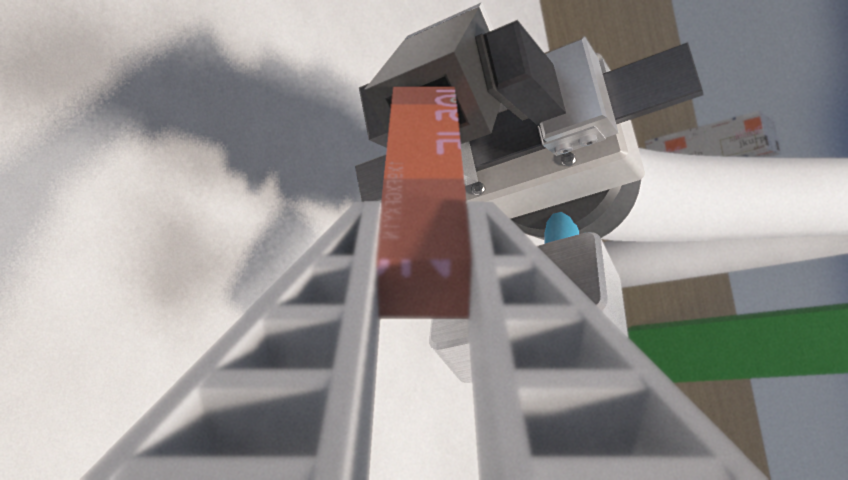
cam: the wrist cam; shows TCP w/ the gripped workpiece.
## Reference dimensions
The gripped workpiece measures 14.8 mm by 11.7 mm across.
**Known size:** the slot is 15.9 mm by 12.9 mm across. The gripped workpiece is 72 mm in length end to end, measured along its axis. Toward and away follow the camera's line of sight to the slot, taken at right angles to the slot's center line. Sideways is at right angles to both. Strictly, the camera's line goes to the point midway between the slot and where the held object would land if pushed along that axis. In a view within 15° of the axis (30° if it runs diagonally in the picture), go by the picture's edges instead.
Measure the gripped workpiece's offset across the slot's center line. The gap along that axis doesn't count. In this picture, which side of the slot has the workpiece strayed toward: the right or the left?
It has strayed toward the left.
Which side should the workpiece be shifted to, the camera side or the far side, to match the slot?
The far side, 1.3 mm.
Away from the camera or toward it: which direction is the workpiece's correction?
Away from the camera.
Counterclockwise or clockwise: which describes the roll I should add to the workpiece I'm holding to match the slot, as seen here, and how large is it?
Counterclockwise, 26°.
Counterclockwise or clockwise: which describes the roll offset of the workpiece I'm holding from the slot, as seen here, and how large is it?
Clockwise, 26°.
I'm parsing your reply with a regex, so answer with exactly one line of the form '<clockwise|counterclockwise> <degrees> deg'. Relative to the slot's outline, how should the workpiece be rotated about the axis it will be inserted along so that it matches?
counterclockwise 26 deg
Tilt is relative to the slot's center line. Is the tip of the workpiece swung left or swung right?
It's swung left.
